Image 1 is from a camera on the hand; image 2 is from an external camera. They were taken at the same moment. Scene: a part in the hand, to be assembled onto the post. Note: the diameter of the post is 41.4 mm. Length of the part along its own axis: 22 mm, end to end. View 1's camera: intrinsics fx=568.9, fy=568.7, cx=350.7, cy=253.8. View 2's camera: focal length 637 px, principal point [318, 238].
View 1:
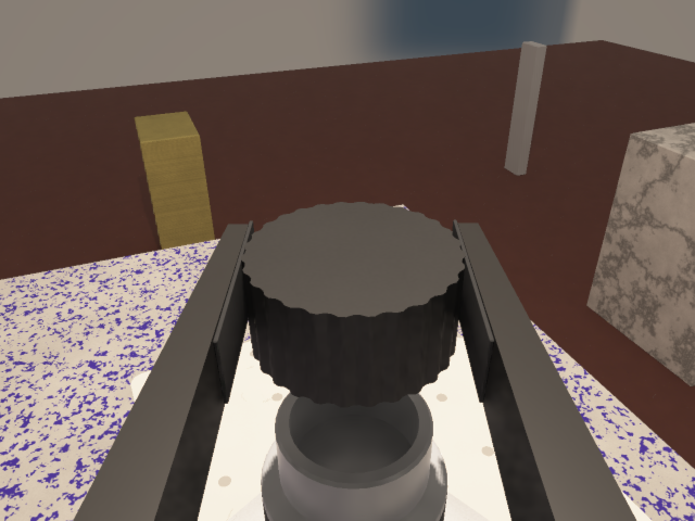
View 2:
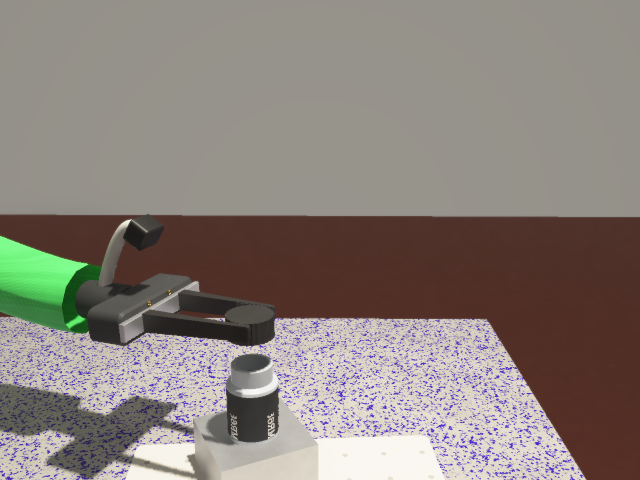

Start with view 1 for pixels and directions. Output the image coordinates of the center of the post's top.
[353, 418]
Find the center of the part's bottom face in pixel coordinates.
[353, 332]
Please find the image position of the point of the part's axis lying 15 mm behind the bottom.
[353, 278]
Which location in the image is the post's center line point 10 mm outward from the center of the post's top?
[353, 390]
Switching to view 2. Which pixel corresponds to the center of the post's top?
[251, 362]
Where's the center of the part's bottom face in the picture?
[250, 335]
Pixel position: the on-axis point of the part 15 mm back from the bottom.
[249, 321]
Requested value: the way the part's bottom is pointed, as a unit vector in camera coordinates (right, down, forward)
[0.00, 0.96, 0.28]
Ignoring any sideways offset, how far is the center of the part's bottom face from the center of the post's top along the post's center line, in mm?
29.0 mm
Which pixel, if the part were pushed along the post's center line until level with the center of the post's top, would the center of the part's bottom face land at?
[251, 362]
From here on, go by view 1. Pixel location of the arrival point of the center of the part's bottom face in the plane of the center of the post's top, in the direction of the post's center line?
[353, 419]
